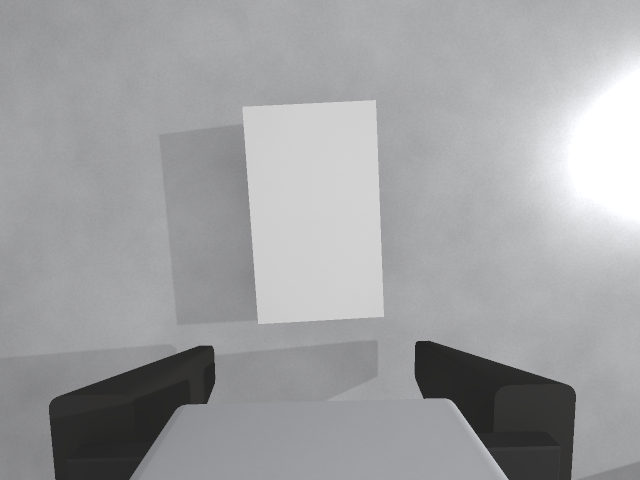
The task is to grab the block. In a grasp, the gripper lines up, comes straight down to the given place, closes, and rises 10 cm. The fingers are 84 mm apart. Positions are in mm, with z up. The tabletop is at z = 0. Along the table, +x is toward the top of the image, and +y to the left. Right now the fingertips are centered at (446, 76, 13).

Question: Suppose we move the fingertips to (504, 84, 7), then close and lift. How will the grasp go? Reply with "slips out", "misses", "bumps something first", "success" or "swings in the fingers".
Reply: success

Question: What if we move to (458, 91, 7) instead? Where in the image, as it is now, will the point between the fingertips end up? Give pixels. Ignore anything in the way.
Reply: (281, 329)

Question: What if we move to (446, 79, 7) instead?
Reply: (309, 356)
